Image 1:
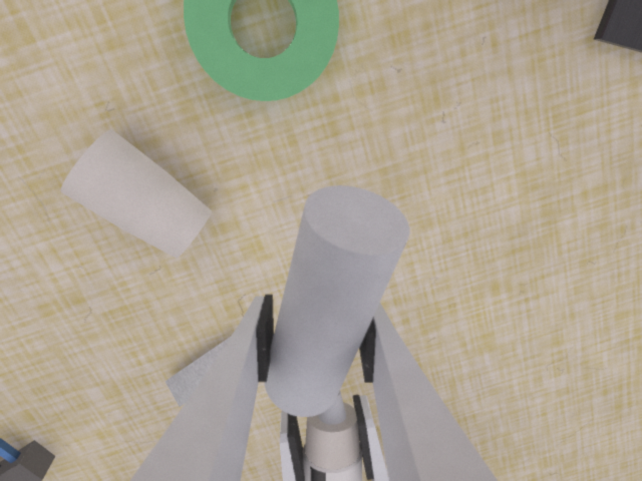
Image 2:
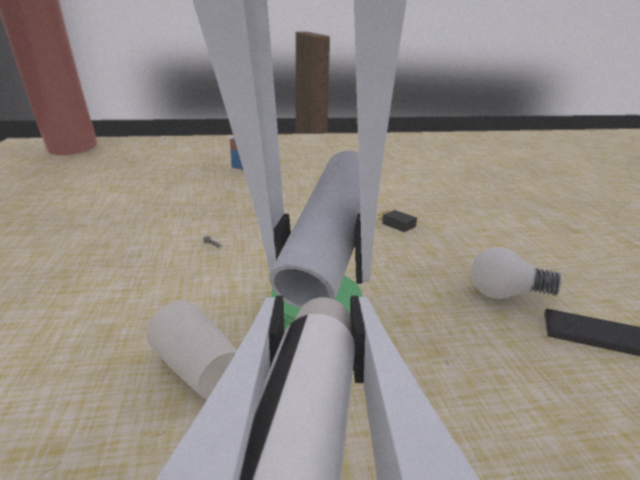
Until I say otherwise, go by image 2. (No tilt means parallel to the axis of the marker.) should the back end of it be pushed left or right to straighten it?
left

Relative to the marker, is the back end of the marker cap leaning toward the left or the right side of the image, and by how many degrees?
Toward the right side, 4 degrees

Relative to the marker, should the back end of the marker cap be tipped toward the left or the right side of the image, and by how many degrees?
Toward the left side, 4 degrees

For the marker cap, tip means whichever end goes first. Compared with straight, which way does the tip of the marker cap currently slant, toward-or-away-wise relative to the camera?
Away from the camera

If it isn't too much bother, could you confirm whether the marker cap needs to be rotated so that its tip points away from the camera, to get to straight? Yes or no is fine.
No

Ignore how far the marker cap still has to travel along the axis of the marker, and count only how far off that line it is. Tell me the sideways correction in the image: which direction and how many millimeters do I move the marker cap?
Right, 8.8 mm

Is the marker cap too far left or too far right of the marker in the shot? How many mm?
Left, 8.8 mm

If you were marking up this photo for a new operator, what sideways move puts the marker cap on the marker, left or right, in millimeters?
Right, 8.8 mm
